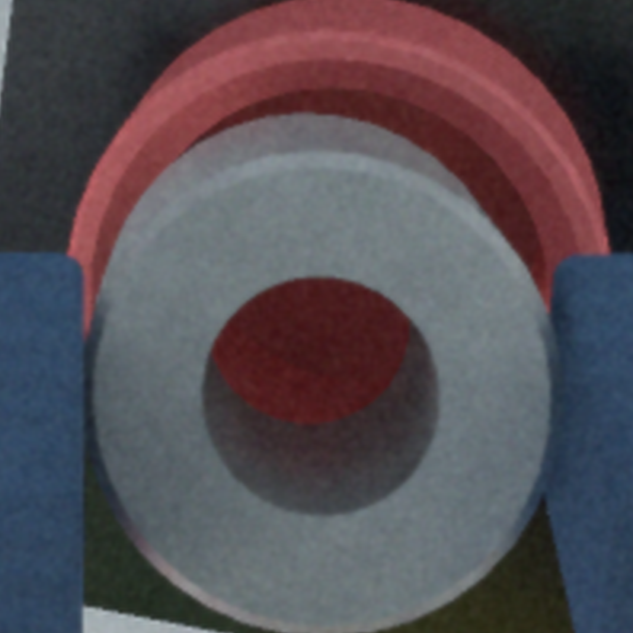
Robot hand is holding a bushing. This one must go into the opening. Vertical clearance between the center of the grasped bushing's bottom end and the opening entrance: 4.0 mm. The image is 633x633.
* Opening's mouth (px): (334, 304)
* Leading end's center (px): (307, 321)
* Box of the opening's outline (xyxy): [125, 95, 550, 509]
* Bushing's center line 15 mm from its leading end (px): (317, 380)
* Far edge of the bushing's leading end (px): (259, 522)
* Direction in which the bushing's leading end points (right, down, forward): [0.06, 0.03, 1.00]
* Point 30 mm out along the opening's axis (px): (285, 510)
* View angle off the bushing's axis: 10.3°
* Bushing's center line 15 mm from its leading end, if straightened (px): (282, 416)
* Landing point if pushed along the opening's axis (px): (313, 299)

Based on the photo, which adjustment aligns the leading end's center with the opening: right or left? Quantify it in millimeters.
Right, 1.1 mm

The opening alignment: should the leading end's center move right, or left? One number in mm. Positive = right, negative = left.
+1.1

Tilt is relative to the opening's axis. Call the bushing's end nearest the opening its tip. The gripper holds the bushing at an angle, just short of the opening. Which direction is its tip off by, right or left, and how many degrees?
Left, 4.5 degrees

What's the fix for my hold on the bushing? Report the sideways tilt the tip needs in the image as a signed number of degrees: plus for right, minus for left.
4.5°

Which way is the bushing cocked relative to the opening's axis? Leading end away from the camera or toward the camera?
Away
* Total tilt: 9.0°
